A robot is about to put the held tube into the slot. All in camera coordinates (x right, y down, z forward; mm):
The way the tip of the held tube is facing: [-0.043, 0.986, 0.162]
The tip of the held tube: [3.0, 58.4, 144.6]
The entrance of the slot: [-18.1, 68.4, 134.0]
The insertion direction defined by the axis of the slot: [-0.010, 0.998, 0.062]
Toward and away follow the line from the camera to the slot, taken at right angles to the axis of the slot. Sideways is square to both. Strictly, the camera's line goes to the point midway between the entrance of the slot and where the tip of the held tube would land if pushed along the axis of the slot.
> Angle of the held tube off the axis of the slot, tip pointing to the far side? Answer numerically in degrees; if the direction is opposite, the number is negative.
5.8
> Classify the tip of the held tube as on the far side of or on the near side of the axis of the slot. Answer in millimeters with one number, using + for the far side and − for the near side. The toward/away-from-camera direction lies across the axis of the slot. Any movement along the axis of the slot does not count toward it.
10.1
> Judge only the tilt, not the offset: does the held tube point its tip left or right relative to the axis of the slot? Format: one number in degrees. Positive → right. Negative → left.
-1.6
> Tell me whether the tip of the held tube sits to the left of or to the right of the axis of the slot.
Right
